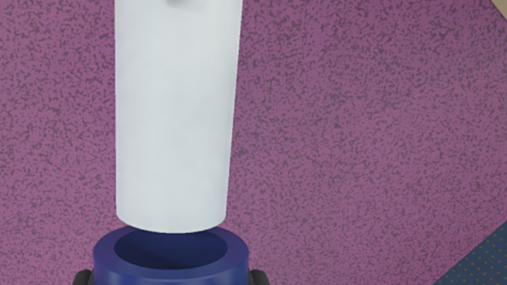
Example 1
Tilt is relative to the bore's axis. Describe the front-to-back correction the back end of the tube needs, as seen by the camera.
Leaning away from the camera

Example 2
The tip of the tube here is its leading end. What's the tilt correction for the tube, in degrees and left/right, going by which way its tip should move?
2° right

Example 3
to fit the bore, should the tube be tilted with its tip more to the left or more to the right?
right

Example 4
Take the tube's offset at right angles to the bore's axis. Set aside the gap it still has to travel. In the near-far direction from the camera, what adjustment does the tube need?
Move it nearer the camera.

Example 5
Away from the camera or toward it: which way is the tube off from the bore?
away

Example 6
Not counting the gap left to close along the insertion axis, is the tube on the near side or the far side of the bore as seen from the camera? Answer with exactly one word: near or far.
far
